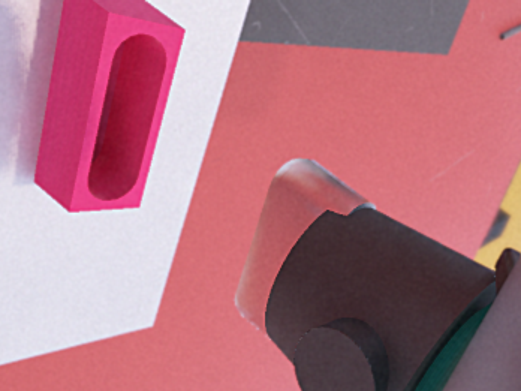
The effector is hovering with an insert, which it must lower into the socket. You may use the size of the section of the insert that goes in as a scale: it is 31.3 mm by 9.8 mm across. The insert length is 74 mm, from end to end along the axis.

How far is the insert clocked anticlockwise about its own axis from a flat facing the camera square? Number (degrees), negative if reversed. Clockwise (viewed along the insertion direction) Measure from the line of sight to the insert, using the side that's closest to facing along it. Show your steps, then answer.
Across its tip, its midline runs from (249, 307) to (298, 159)
Square to the camera, that would run from (215, 307) to (328, 170)
So it's rolled about 34° anticlockwise
Answer: +34
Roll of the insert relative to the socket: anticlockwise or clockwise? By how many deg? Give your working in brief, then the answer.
Across its tip, its midline runs from (249, 307) to (298, 159)
Matched to the socket, that would run from (245, 308) to (302, 159)
So it's rolled about 3° anticlockwise
Answer: 3 degrees anticlockwise
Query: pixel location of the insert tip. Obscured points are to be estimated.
(272, 238)
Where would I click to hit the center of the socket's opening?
(126, 123)
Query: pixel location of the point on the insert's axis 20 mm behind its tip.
(361, 309)
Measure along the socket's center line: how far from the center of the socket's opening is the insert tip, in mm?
36.3 mm
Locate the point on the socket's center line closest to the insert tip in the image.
(272, 238)
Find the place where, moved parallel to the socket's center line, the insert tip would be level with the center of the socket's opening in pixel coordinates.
(126, 122)
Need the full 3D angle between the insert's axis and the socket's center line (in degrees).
0
